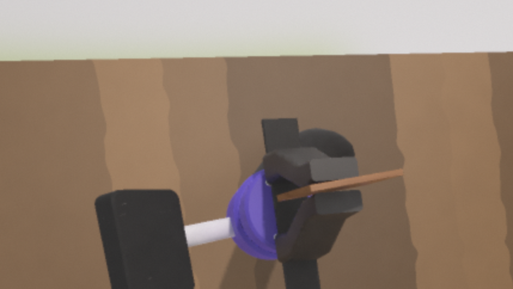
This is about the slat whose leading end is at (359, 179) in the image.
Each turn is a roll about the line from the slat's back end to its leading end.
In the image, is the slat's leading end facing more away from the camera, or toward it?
Toward
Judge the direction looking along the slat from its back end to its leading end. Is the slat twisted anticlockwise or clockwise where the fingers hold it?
Clockwise
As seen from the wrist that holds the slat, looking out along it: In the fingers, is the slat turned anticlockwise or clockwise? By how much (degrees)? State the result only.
7° clockwise
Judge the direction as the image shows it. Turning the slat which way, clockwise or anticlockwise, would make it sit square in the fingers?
Clockwise
